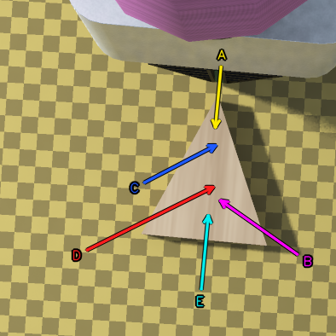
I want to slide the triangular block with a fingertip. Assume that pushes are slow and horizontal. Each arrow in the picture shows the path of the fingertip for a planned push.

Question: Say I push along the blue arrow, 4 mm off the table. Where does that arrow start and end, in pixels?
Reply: From (144, 182) to (215, 145)

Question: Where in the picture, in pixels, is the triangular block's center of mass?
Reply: (209, 192)

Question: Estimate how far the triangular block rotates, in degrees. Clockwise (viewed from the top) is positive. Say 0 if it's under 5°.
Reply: 18
